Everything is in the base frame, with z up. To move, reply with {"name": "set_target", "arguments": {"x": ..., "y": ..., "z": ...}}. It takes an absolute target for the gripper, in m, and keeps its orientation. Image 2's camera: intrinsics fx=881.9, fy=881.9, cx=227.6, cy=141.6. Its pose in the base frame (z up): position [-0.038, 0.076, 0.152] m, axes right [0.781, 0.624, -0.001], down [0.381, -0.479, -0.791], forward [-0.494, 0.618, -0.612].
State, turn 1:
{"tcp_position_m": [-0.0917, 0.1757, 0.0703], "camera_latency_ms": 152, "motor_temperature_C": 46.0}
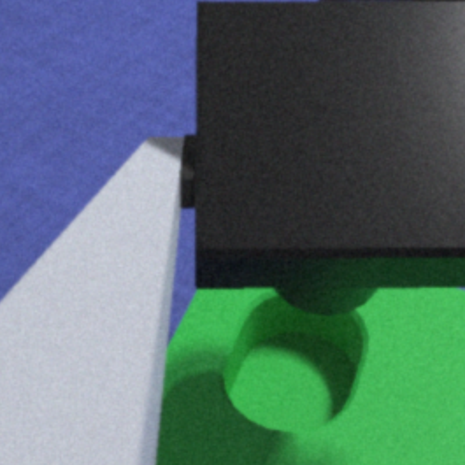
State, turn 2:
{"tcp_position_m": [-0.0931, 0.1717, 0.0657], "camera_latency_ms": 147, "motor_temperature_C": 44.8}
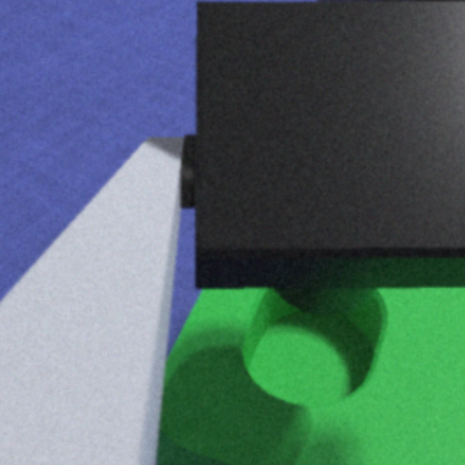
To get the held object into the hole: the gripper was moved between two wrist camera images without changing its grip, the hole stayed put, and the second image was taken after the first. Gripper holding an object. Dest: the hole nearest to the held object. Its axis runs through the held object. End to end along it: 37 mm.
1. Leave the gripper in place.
{"name": "set_target", "arguments": {"x": -0.0931, "y": 0.1717, "z": 0.0657}}
